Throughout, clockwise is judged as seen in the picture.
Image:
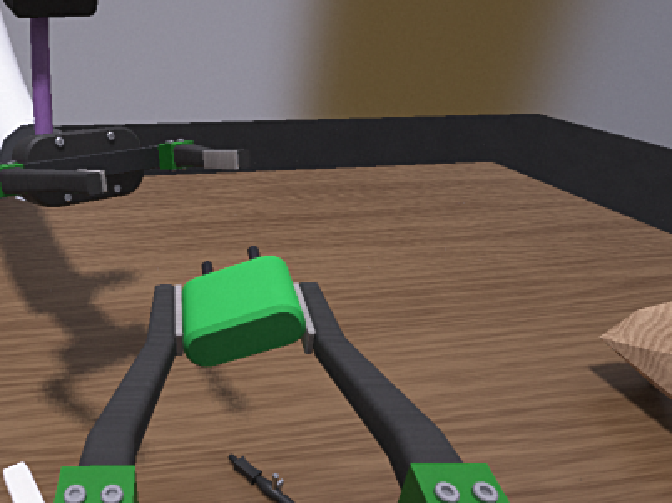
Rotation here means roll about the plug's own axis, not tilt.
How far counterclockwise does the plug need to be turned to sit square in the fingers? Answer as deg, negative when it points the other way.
-20
